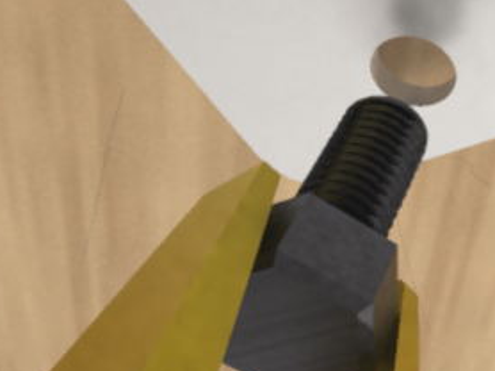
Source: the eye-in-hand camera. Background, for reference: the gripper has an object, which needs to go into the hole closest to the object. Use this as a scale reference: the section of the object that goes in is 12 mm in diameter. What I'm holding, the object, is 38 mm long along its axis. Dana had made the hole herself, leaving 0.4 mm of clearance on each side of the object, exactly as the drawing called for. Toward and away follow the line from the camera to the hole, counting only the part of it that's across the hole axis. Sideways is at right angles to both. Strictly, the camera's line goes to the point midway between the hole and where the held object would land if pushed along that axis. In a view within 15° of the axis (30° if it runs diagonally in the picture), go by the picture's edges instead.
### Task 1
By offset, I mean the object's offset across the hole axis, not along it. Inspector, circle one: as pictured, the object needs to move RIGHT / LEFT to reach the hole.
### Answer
Right
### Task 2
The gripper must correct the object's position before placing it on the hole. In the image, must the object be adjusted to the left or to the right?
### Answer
To the right
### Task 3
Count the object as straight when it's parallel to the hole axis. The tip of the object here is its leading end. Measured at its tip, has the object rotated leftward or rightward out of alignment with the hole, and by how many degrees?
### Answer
Rightward, 5°
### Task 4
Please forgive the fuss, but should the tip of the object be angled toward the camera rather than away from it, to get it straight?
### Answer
Yes
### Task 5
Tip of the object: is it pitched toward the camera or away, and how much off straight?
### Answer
Away, 3°
